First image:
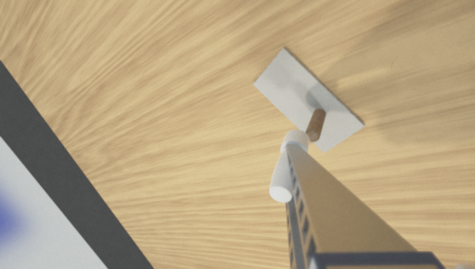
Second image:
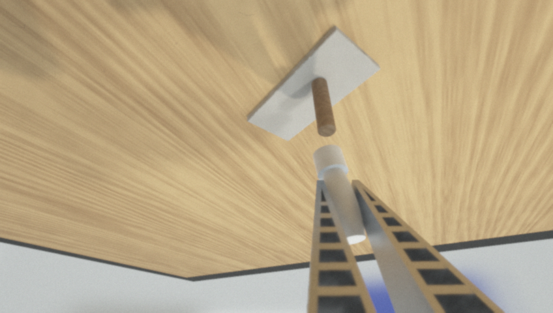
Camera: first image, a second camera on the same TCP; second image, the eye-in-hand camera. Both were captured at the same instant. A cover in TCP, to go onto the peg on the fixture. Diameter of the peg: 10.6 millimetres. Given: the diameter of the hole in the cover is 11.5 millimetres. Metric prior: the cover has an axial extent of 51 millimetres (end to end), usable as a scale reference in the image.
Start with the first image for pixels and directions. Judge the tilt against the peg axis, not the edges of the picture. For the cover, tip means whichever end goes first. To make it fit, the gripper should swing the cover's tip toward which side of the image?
Right
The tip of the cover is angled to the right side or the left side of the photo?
It is angled to the left side.
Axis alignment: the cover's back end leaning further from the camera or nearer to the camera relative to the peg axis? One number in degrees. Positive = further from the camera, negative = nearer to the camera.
5
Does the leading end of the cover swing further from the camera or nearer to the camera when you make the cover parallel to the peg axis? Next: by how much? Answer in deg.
Further, 5 deg
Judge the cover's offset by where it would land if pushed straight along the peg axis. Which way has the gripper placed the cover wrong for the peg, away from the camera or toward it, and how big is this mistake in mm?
Away from the camera, 1.6 mm.
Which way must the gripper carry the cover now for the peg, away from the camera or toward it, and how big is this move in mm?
Toward the camera, 1.6 mm.
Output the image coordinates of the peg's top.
[311, 136]
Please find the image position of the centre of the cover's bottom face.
[297, 139]
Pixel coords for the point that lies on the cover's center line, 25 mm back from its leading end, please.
[290, 162]
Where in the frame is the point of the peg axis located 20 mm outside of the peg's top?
[307, 150]
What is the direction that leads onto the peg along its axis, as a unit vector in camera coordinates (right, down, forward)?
[0.43, -0.44, 0.79]
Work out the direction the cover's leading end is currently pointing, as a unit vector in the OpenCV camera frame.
[0.38, -0.54, 0.75]
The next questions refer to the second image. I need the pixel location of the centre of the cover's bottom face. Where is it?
[326, 153]
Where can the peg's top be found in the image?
[327, 132]
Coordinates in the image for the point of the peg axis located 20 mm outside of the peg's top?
[332, 161]
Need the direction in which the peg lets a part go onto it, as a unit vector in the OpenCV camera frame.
[-0.01, -0.82, 0.58]
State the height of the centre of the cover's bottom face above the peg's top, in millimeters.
8.8 mm
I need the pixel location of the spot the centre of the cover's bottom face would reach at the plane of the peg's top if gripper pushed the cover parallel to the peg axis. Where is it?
[325, 141]
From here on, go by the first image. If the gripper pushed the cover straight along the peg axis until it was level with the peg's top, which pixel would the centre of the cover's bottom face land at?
[299, 134]
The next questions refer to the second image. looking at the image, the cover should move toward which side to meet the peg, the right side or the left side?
the right side
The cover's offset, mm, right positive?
-2.1 mm
